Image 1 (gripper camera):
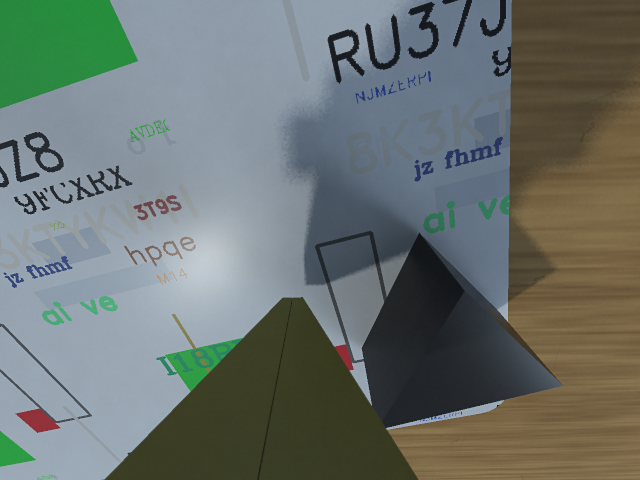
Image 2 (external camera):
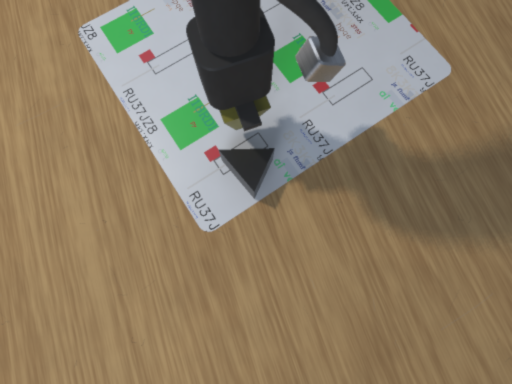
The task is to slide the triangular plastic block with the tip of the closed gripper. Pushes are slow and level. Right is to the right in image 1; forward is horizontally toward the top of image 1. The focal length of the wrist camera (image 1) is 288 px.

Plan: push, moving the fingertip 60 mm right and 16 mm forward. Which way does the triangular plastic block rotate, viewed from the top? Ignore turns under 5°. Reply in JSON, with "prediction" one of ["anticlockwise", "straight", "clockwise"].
{"prediction": "clockwise"}
